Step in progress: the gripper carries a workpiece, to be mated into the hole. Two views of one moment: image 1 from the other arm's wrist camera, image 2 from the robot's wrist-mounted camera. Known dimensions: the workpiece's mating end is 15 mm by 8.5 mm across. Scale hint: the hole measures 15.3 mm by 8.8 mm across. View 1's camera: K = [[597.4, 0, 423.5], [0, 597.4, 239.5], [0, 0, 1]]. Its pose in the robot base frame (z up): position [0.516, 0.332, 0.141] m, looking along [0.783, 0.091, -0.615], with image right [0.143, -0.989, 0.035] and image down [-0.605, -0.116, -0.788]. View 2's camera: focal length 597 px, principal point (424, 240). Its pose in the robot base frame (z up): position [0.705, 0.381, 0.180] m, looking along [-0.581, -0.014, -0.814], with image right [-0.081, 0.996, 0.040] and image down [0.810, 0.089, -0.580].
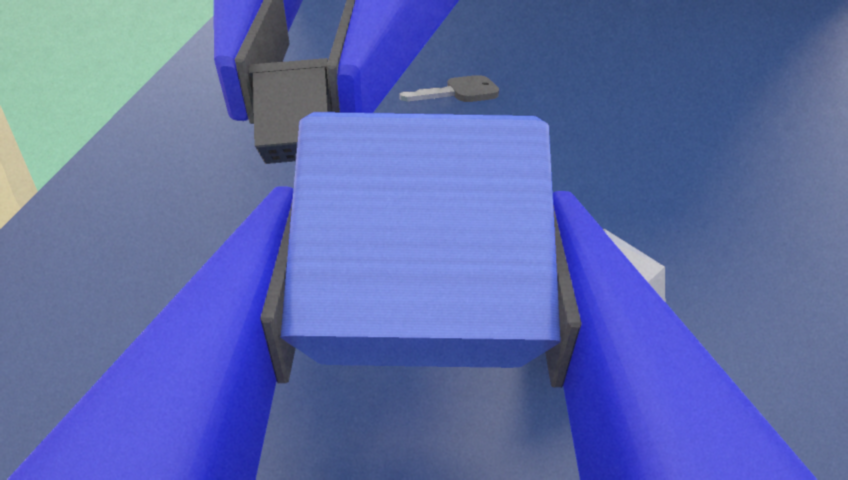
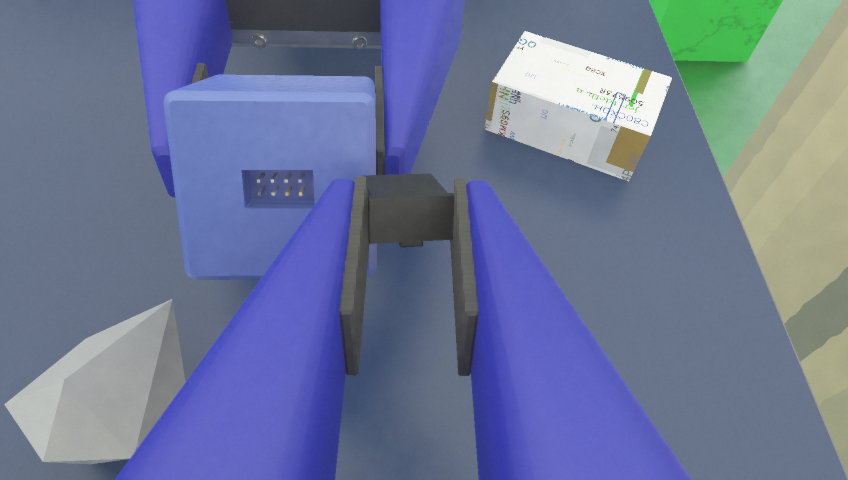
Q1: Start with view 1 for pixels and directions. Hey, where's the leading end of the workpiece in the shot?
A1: (295, 152)

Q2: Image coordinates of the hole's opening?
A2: (420, 160)

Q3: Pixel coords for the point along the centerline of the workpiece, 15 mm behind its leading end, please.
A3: (293, 90)

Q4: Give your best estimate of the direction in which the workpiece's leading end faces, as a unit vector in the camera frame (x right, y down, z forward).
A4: [0.10, 0.95, -0.30]

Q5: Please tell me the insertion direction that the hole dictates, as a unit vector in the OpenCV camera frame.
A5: [-0.01, 0.95, -0.30]

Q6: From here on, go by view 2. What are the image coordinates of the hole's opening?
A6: (278, 189)

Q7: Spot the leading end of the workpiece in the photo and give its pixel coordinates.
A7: (397, 192)

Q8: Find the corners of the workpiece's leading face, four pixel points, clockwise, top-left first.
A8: (362, 175), (430, 173), (429, 209), (363, 212)

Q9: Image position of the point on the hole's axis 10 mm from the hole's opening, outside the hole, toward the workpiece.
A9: (271, 202)

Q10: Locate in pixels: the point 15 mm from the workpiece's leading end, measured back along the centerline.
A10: (408, 213)

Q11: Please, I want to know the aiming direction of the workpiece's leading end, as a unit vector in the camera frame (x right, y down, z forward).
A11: [-0.20, -0.34, 0.92]

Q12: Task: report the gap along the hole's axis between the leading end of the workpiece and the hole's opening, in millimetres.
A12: 1.5 mm

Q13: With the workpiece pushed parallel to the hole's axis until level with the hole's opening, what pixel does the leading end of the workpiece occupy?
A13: (396, 191)

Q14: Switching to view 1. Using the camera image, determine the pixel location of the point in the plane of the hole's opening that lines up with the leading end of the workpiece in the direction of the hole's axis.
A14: (295, 159)

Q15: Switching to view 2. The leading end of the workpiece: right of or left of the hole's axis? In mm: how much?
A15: right, 25.4 mm

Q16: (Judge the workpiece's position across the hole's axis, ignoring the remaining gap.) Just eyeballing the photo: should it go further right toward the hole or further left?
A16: It should go further left.

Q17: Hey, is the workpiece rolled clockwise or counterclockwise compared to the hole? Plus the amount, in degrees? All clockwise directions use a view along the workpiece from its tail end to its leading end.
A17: 0°

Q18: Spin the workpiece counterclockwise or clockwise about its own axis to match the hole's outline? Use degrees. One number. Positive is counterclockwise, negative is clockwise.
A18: 0

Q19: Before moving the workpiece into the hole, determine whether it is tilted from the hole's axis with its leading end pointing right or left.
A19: left

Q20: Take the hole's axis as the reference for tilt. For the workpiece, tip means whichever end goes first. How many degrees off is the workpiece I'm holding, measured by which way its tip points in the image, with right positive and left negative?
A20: -7°
